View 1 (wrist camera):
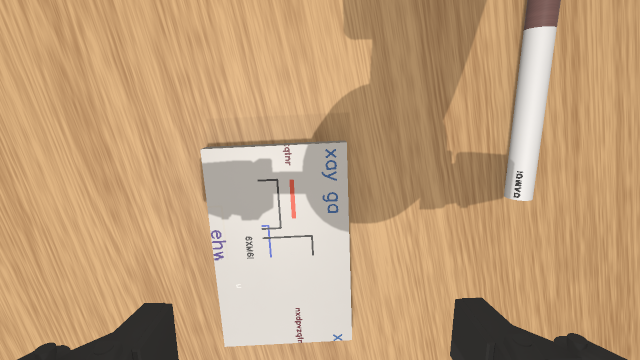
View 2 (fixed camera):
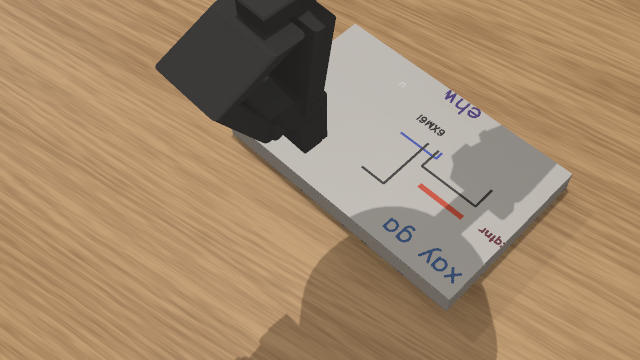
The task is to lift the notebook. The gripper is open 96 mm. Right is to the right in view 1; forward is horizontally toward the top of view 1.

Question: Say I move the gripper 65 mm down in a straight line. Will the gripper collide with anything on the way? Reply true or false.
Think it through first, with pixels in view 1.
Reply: Path of the gripper's tip: (315, 329) to (314, 250)
Height above the table: 110 mm to 45 mm
Nothing is in the way.
Answer: false
